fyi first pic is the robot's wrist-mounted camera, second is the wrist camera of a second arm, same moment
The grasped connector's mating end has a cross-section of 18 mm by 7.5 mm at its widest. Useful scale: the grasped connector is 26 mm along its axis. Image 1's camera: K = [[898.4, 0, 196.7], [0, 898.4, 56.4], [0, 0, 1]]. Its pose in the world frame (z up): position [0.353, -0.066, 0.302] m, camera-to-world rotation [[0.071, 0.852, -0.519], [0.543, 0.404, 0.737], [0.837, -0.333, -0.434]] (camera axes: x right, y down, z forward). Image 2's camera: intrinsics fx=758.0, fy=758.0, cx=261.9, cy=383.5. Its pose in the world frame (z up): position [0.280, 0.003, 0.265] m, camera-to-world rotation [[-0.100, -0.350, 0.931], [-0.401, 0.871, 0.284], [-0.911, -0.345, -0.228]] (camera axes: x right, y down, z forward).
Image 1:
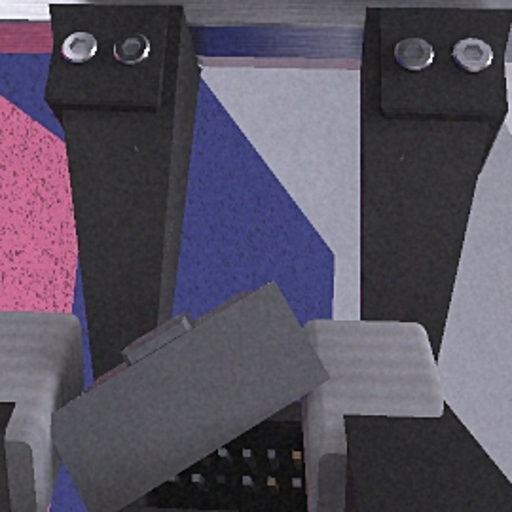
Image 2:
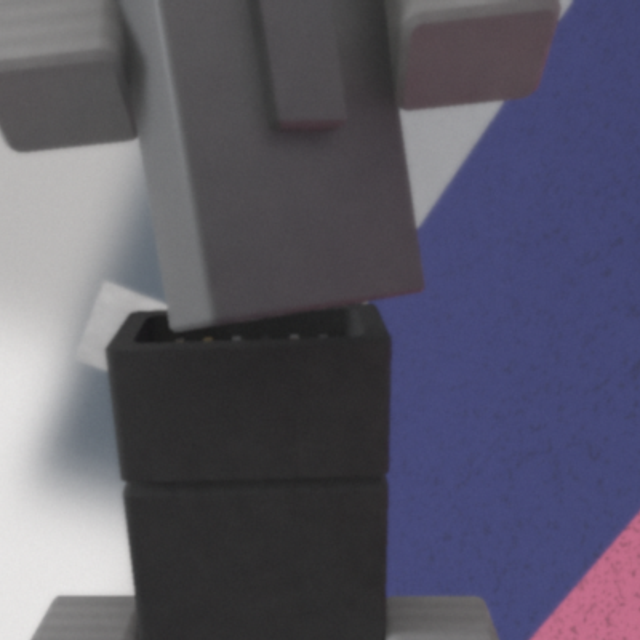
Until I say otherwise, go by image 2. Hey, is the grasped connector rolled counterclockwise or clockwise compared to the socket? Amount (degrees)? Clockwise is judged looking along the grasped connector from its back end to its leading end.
32° counterclockwise

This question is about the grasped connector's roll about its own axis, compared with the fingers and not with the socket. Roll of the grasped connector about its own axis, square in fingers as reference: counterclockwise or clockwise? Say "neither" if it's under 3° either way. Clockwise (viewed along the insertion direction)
counterclockwise

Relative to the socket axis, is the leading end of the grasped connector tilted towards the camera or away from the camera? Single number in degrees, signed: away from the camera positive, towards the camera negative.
-16

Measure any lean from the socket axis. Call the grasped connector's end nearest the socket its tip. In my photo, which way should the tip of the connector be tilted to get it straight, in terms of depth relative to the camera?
Away from the camera

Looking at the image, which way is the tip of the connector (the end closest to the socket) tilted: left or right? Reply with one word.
right

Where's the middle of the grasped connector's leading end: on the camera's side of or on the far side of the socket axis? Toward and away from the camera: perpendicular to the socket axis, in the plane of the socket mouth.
camera's side

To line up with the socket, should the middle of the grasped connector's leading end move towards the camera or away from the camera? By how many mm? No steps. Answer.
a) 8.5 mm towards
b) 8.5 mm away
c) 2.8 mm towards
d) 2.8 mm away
b

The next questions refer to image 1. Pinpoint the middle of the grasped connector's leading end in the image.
[190, 367]

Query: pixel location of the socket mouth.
[232, 464]

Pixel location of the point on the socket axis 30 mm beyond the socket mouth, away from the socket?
[195, 411]

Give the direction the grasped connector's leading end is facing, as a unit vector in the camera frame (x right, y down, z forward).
[0.00, 0.25, 0.97]

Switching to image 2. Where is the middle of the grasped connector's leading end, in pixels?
[301, 311]

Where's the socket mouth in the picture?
[249, 325]

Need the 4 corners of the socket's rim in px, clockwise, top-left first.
[147, 315], [356, 308], [366, 336], [130, 343]

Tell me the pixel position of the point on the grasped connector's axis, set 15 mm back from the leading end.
[268, 102]

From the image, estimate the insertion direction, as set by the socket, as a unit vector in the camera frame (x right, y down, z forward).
[0.04, 0.93, 0.36]

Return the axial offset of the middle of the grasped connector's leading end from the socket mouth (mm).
3.4

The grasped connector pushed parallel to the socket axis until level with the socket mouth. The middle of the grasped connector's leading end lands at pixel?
[302, 355]

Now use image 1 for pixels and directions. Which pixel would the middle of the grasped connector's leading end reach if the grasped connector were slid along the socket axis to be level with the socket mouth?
[194, 374]

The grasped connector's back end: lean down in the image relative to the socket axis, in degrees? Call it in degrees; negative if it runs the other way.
17

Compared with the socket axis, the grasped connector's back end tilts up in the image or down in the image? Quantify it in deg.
17° down
